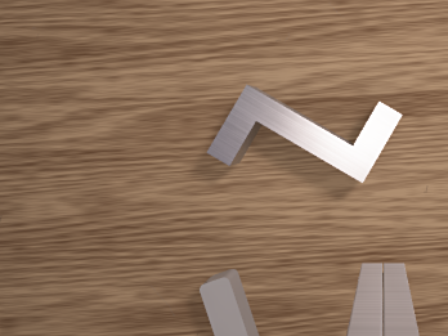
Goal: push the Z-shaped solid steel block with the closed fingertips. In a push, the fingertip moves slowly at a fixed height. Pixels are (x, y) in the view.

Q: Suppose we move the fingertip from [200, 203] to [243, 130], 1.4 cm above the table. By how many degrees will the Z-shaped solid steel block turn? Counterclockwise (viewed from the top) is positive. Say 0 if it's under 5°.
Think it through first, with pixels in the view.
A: In the view, it goes mostly up.
The center of mass is at [307, 133].
The push's line passes left of the center of mass.
Pushing up, left of the center of mass, turns it clockwise.
Answer: -17
